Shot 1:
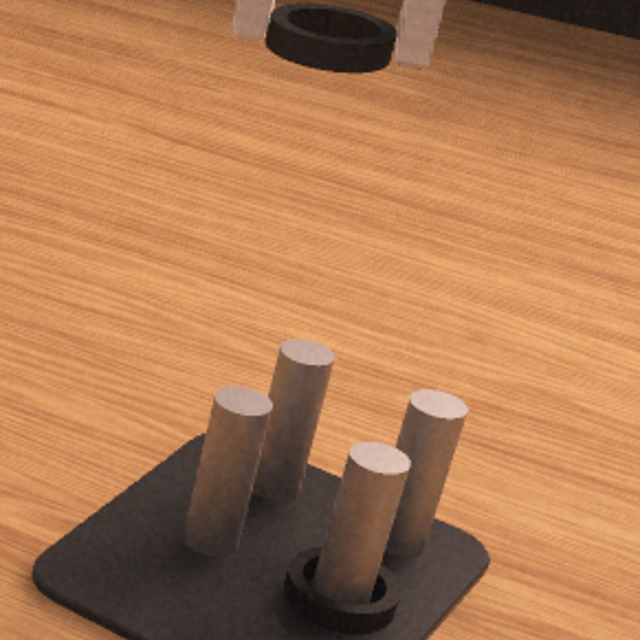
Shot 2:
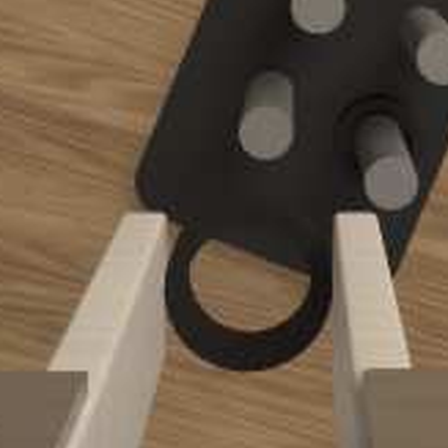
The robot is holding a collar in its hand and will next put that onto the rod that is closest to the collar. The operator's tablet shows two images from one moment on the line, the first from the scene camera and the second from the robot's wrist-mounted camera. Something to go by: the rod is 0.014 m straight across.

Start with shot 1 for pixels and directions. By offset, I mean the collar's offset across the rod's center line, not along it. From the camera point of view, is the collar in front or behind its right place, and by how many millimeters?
Behind, 1.8 mm
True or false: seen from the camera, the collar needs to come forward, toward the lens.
True
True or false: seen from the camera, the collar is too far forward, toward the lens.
False
